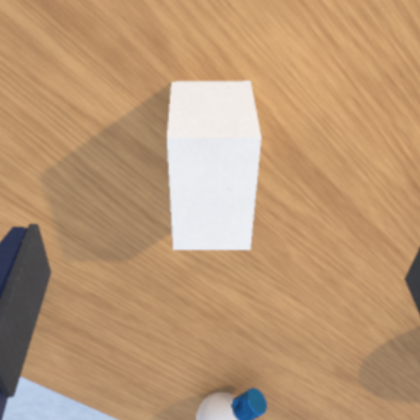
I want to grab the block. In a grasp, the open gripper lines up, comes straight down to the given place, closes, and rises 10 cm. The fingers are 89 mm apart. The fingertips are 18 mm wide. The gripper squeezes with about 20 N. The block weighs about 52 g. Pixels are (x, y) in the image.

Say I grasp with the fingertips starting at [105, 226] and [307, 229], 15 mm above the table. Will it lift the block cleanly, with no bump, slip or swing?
No
